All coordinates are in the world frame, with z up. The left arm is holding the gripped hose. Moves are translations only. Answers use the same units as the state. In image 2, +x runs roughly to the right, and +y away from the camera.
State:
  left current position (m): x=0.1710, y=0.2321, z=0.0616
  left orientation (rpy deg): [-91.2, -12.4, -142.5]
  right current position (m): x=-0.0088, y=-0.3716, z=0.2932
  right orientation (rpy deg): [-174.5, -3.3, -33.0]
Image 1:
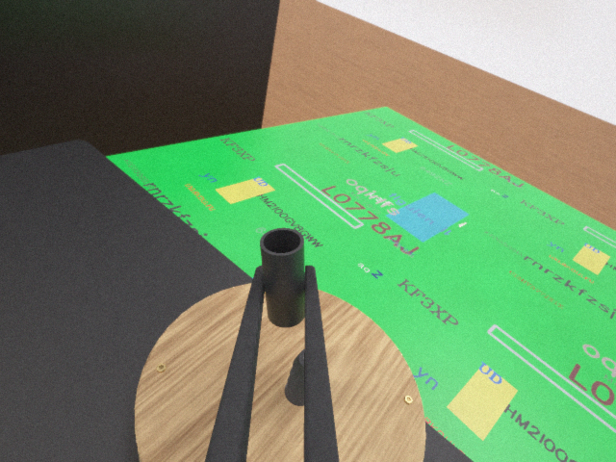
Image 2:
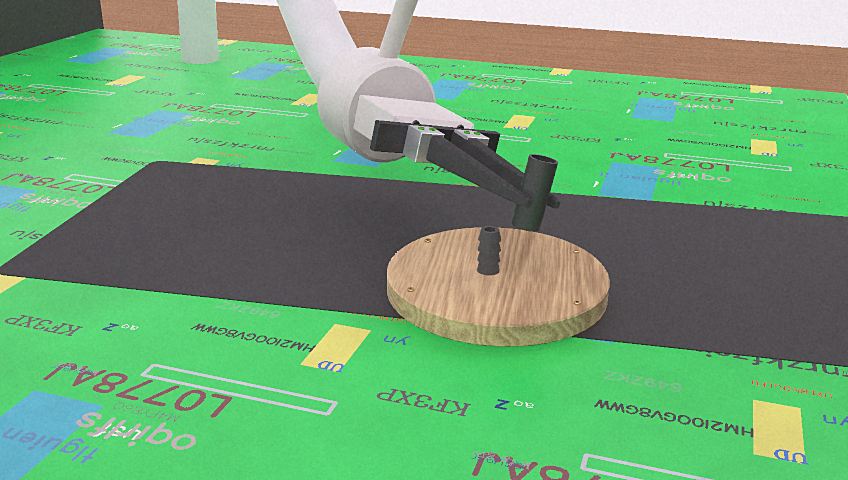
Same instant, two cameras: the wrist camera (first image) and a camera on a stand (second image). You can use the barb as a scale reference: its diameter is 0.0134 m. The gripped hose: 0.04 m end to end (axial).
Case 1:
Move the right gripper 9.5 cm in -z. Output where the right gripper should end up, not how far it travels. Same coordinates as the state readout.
x=-0.0088, y=-0.3716, z=0.1982
